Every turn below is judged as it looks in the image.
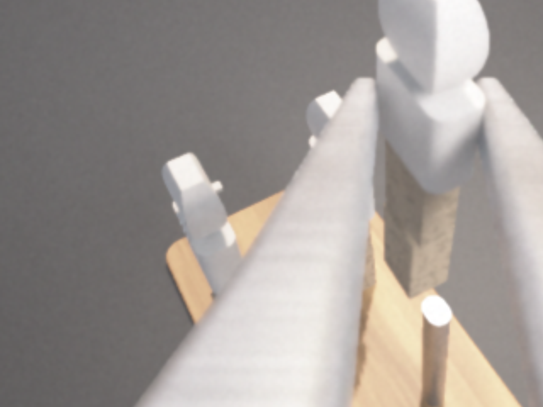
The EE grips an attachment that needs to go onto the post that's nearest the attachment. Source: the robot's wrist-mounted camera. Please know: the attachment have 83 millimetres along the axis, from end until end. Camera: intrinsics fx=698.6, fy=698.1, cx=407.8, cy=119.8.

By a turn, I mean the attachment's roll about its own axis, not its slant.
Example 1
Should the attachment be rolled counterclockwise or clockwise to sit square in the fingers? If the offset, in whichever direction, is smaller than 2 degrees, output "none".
Clockwise
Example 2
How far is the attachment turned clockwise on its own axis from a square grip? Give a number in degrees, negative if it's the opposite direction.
-31
